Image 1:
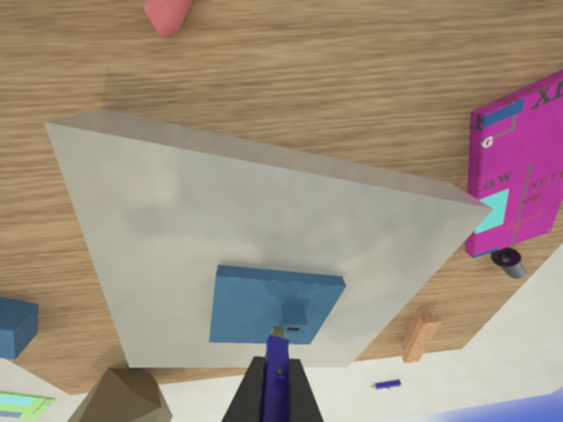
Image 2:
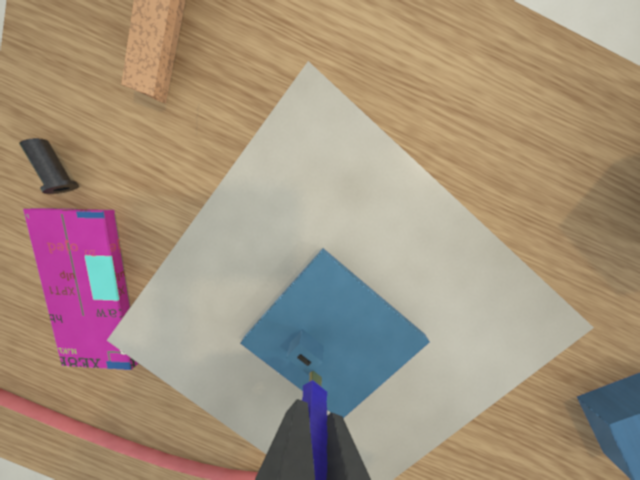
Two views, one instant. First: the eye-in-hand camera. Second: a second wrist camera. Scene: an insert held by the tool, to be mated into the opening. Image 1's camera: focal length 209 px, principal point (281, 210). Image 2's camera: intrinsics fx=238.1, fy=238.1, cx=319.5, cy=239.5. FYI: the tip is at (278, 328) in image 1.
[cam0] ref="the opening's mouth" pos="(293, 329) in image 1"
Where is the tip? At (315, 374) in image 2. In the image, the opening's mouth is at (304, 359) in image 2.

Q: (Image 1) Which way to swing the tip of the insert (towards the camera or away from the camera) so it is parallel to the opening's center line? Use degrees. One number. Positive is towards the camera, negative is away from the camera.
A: 10

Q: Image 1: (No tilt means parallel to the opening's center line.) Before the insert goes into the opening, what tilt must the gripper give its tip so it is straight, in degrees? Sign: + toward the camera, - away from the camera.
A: +10°

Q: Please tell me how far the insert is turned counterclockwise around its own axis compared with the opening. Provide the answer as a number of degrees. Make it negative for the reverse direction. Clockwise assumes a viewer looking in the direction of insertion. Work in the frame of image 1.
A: -8

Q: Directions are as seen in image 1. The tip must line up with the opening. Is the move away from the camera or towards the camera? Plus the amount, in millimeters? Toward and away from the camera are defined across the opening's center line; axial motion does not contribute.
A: 3.4 mm away

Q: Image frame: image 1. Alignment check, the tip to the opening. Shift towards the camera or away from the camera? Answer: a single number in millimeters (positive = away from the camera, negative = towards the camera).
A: 3.4

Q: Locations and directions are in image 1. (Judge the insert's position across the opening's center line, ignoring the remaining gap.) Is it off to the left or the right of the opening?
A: left

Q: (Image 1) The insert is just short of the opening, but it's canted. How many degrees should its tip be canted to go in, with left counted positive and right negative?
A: +6°

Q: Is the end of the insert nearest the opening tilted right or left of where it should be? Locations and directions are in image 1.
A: right

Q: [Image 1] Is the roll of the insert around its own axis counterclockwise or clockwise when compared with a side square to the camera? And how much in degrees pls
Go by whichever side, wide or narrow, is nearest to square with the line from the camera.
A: Can't tell exactly from this view: somewhere between 39° clockwise and 0°. A closer look or another angle would help.

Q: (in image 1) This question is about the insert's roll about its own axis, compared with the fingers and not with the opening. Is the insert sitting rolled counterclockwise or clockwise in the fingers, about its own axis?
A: clockwise
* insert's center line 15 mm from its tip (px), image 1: (276, 366)
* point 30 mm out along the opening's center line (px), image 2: (289, 443)
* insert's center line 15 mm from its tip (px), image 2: (313, 418)
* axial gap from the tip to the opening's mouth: 0.6 mm
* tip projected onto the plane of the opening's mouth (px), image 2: (316, 373)
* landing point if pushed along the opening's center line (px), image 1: (278, 326)
